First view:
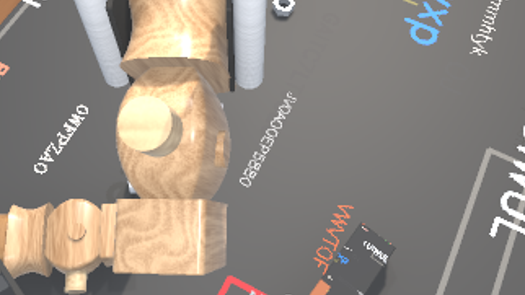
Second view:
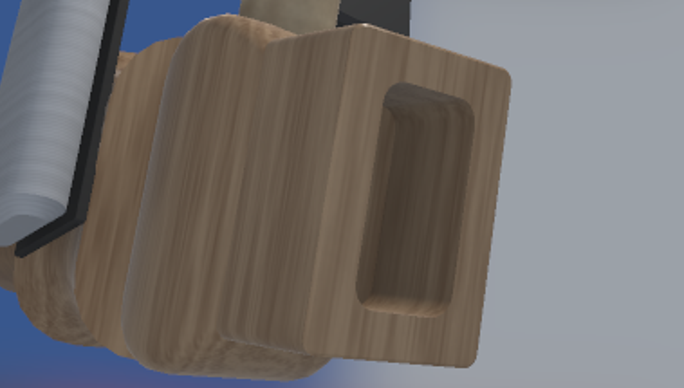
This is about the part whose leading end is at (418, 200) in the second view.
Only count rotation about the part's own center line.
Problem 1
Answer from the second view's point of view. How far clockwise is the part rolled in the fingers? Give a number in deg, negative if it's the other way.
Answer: -7
